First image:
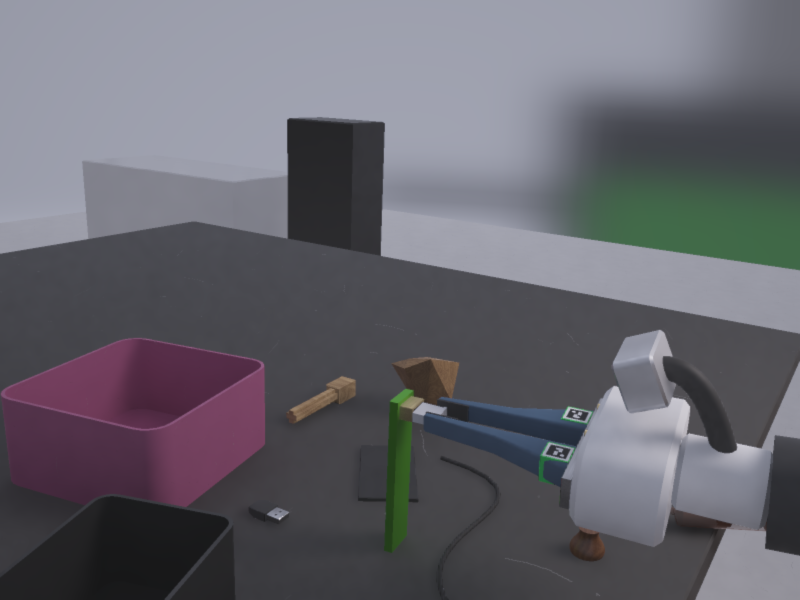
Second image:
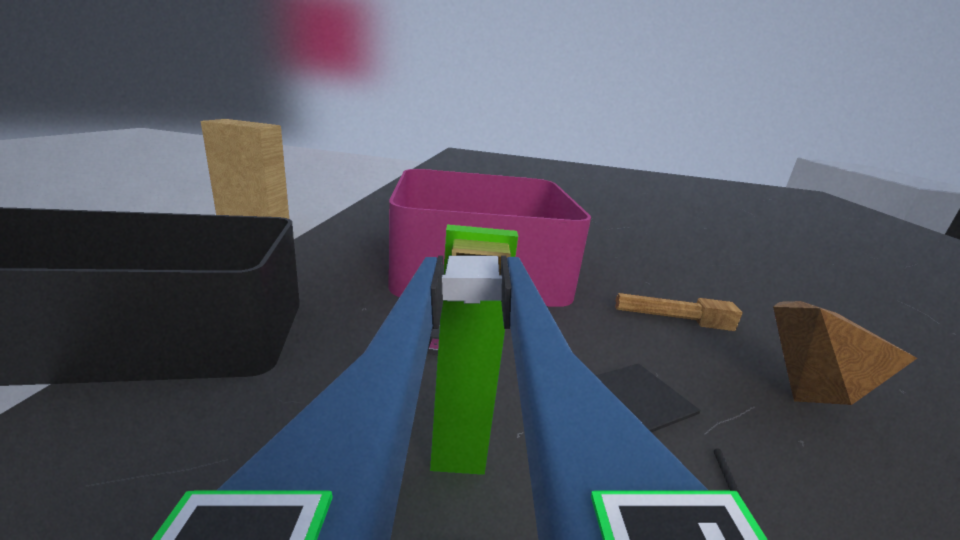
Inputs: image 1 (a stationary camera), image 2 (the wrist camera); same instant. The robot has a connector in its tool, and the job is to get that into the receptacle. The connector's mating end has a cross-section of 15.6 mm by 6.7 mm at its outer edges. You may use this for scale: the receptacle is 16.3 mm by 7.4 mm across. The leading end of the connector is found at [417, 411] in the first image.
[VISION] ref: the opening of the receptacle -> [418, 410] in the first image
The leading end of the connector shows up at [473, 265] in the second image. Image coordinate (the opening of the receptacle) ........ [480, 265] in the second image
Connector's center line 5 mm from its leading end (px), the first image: [424, 413]
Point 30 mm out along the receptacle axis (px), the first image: [460, 420]
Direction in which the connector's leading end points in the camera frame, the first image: [-0.90, -0.17, 0.41]
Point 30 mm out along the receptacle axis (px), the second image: [480, 309]
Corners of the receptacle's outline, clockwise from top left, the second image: [456, 252], [506, 256], [503, 277], [454, 273]
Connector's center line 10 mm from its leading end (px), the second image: [472, 278]
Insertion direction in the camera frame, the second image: [0.00, -0.41, 0.91]
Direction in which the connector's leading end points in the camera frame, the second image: [0.01, -0.42, 0.91]
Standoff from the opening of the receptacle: 0.03 cm
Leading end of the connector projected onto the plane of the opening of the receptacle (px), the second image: [473, 264]
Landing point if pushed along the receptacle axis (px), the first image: [416, 411]
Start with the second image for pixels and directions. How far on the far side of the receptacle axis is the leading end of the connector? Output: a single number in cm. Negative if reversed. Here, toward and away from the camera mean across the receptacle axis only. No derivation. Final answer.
-0.01
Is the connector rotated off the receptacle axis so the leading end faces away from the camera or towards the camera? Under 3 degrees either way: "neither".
neither
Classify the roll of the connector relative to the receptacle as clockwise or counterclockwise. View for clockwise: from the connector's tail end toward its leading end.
Counterclockwise
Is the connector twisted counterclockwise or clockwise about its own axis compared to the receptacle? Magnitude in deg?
5 degrees counterclockwise
